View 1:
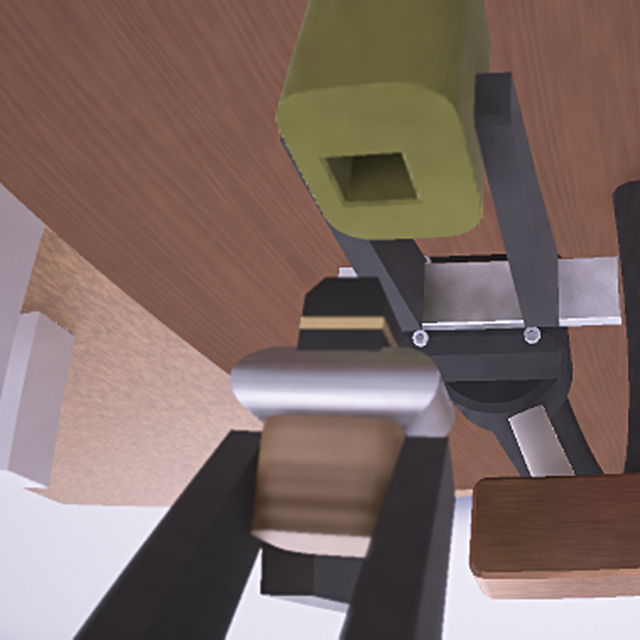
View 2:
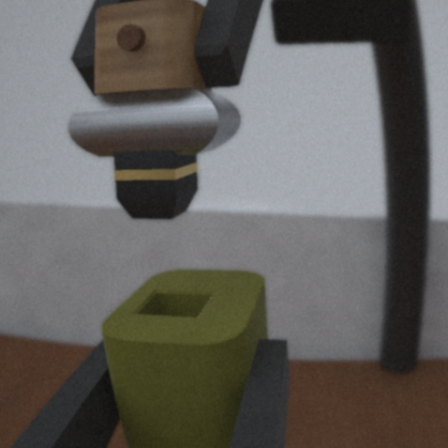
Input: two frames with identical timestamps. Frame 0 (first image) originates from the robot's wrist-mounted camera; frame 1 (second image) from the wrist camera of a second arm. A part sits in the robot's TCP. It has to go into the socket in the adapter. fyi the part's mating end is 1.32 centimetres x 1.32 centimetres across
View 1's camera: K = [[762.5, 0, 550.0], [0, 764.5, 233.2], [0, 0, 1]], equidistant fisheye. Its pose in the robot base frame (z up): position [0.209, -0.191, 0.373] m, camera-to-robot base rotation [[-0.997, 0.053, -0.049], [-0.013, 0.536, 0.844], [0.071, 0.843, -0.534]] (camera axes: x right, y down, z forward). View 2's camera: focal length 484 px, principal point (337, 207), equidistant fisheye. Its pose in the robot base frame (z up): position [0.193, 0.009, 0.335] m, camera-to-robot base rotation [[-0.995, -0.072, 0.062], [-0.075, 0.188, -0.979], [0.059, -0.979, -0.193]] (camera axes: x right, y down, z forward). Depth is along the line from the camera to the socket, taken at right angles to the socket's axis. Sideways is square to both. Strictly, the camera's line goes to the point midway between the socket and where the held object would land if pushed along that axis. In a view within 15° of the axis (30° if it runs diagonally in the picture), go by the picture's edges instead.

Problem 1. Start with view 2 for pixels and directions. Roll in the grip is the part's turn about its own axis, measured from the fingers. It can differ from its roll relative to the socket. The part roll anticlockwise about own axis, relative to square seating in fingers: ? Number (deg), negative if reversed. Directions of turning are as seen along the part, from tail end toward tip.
0
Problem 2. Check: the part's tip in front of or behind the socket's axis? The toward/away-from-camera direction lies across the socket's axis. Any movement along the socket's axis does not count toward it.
In front
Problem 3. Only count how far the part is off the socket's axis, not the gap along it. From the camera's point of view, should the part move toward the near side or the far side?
Toward the far side.
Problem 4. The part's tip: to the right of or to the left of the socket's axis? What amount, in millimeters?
Left, 1 mm
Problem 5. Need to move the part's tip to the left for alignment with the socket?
No
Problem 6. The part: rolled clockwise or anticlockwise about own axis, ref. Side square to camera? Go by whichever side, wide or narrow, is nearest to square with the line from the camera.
Clockwise
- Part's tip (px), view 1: (357, 289)
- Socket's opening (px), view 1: (371, 181)
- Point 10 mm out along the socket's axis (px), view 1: (365, 229)
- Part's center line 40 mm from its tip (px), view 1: (333, 532)
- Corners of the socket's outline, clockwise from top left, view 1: (323, 159), (401, 154), (417, 201), (345, 205)
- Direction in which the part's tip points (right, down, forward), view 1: [-0.01, -0.85, 0.53]
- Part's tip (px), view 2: (160, 214)
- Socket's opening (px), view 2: (174, 302)
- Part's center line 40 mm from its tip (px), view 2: (155, 20)
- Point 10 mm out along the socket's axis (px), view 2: (170, 259)
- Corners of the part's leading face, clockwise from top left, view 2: (132, 219), (149, 210), (186, 210), (171, 219)
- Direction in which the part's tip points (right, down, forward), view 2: [0.00, 0.98, 0.19]
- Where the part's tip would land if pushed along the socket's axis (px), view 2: (168, 306)
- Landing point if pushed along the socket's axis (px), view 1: (371, 189)
